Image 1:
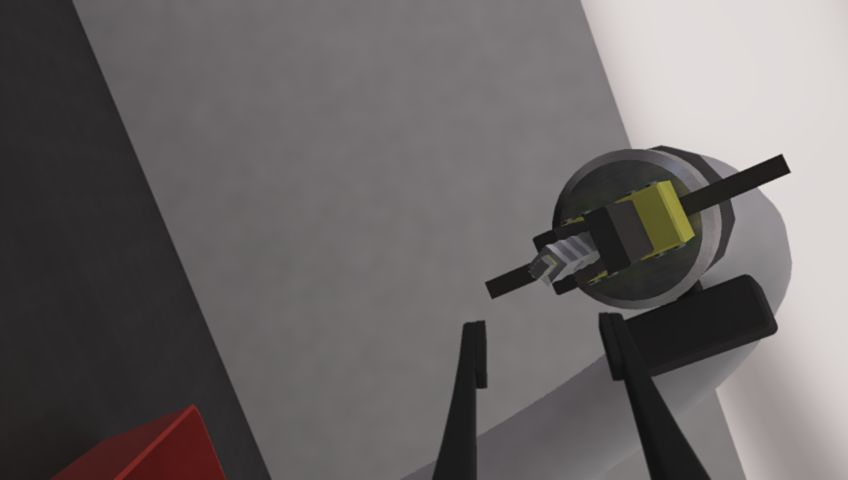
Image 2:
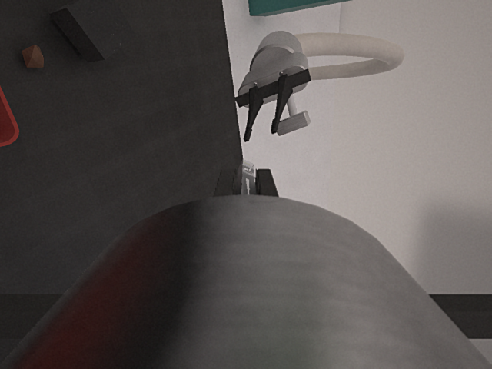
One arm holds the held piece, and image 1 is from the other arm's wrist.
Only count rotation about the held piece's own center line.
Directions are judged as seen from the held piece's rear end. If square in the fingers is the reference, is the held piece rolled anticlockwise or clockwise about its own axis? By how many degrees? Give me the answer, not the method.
Clockwise, 24.9°

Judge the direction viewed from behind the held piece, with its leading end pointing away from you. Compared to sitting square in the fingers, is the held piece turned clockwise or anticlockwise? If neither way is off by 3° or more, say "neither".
Clockwise

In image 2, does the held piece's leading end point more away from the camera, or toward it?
Away

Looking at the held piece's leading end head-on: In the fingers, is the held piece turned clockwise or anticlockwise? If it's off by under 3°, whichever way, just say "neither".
Anticlockwise
